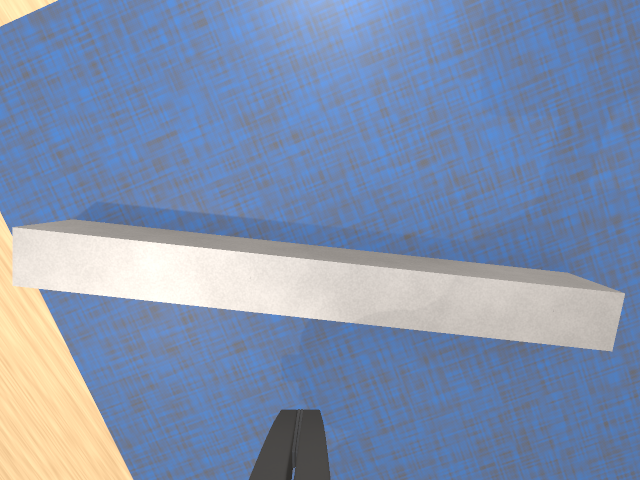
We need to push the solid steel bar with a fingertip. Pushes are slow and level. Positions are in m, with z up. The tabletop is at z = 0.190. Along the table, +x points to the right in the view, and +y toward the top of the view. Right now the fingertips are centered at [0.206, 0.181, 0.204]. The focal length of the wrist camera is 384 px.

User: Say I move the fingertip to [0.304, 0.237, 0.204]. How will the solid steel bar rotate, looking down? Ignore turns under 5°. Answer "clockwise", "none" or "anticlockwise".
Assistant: anticlockwise
